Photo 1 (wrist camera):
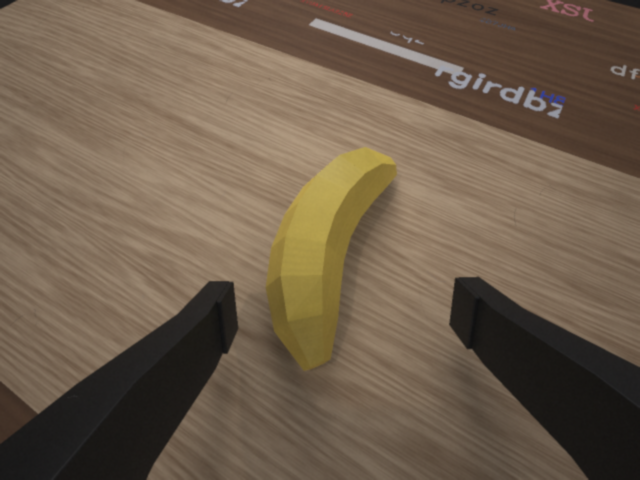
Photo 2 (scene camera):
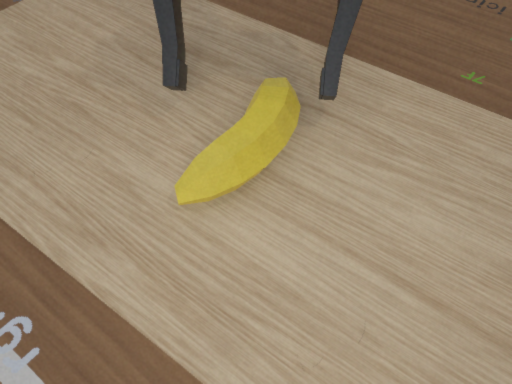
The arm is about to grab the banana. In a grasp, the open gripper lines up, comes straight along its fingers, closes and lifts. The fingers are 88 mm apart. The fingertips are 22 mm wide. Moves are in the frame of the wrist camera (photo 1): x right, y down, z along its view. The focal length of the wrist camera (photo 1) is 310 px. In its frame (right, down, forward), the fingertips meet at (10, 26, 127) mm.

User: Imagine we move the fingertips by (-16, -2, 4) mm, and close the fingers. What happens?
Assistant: It's held firmly, and lifts cleanly.

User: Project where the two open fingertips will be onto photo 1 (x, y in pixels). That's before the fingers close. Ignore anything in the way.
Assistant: (201, 299) and (410, 296)
